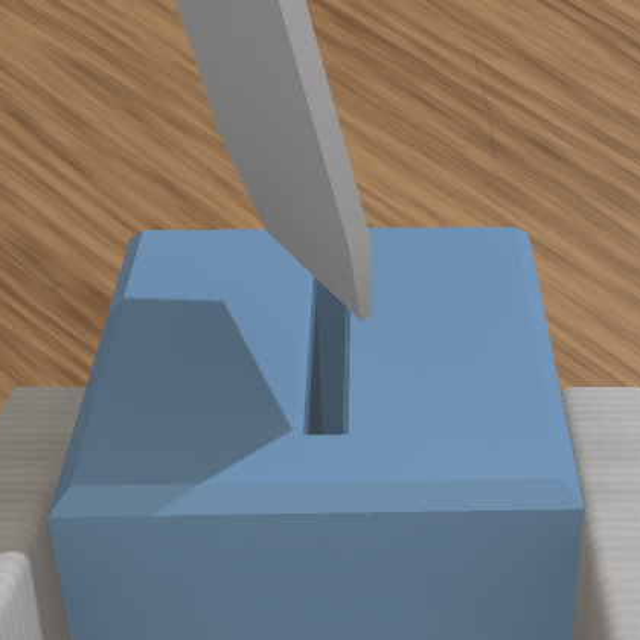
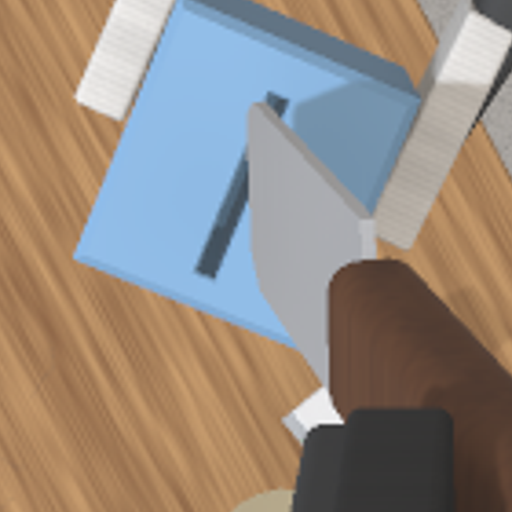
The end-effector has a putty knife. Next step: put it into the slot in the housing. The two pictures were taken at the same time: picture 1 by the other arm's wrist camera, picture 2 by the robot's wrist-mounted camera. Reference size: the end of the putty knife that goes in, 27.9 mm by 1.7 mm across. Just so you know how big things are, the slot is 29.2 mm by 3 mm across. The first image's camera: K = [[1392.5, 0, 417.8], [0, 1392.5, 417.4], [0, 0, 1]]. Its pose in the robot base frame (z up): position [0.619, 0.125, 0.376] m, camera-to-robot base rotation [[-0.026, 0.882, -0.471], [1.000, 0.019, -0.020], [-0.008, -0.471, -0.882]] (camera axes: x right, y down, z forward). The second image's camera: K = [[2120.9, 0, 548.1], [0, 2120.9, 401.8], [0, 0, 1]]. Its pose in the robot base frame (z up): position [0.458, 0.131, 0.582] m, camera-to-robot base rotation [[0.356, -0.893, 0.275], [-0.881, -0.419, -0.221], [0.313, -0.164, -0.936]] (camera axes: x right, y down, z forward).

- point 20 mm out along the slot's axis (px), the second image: x=239, y=209
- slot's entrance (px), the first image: x=326, y=330
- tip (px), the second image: x=251, y=184
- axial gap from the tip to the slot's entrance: 7 mm
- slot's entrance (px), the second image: x=242, y=187

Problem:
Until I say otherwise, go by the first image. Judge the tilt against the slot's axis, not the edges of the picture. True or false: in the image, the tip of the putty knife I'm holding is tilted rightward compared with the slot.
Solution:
True

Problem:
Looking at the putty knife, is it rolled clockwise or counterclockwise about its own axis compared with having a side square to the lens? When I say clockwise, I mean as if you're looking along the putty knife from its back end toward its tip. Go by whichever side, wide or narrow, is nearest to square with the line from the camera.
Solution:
counterclockwise
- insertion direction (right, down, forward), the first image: [0.00, 0.82, 0.58]
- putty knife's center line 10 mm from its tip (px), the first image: x=280, y=158
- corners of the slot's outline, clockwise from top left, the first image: x=314, y=248, x=346, y=248, x=342, y=431, x=302, y=431
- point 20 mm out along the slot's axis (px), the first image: x=318, y=107
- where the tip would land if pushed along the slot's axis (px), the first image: x=317, y=343
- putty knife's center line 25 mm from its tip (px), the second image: x=286, y=229
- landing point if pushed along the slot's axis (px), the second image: x=252, y=176

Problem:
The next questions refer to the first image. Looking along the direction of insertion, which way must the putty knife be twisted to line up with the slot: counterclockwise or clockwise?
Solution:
clockwise
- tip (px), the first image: x=314, y=270

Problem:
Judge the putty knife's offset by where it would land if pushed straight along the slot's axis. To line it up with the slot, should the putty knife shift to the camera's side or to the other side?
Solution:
the other side

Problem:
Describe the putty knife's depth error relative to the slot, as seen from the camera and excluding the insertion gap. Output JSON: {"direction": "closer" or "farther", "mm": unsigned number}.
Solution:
{"direction": "closer", "mm": 2}
